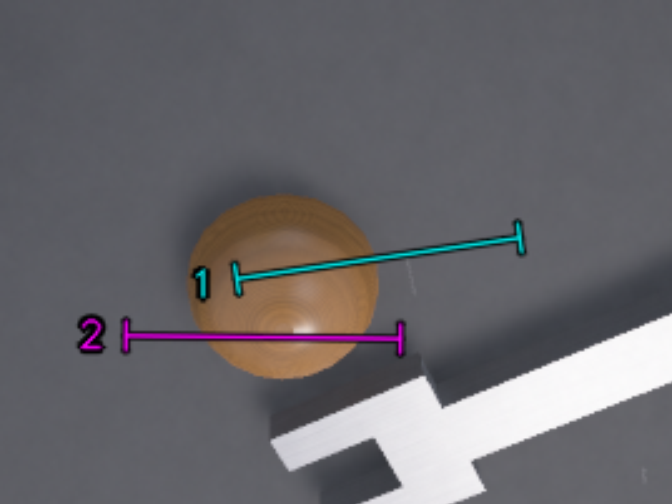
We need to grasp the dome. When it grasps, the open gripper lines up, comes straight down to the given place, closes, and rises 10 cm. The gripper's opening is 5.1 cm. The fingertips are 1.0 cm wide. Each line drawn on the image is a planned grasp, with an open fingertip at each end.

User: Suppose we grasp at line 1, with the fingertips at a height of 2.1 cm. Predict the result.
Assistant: The fingers miss it, and close on air.
